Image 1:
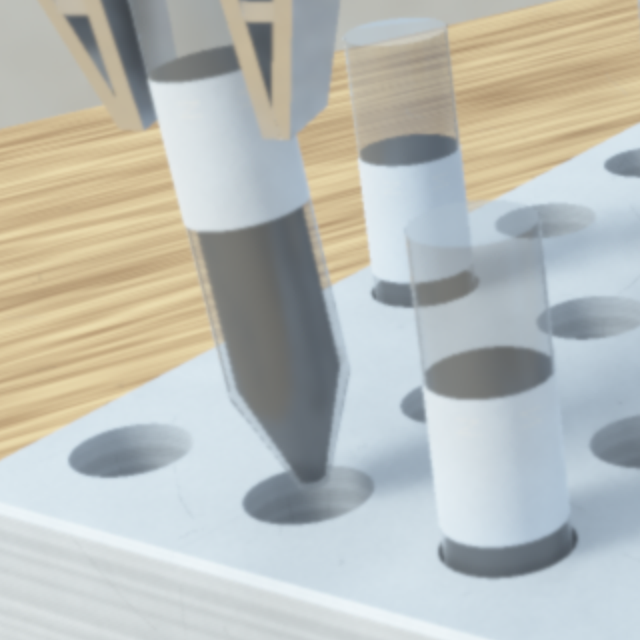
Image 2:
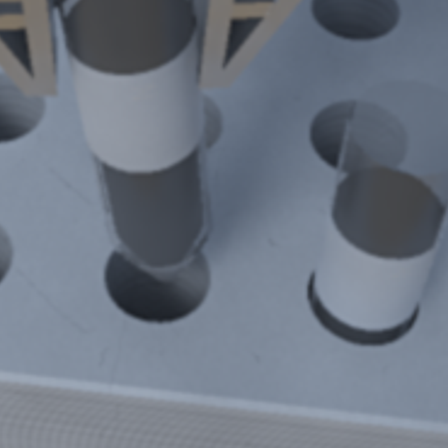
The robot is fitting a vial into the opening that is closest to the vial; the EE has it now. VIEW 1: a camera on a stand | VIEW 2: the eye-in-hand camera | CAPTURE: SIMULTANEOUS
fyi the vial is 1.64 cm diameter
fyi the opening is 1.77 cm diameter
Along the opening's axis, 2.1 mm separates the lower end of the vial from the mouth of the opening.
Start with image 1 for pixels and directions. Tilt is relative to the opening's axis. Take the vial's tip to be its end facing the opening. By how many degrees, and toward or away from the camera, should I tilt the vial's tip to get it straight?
2 degrees, away from the camera.
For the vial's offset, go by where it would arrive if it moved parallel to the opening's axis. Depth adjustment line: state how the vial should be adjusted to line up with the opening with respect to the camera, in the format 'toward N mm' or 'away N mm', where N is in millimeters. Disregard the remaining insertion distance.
away 1.2 mm
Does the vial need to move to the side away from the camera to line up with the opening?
Yes
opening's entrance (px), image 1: [308, 494]
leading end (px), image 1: [314, 483]
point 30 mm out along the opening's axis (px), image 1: [279, 285]
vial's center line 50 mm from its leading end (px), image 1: [228, 128]
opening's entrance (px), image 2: [157, 275]
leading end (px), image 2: [166, 270]
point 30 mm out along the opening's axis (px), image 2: [159, 164]
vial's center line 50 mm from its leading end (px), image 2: [136, 71]
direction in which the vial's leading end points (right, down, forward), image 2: [0.14, 0.64, 0.76]
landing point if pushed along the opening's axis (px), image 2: [166, 277]
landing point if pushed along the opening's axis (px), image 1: [316, 497]
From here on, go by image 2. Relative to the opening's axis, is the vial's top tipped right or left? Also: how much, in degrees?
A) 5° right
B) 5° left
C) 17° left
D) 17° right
B
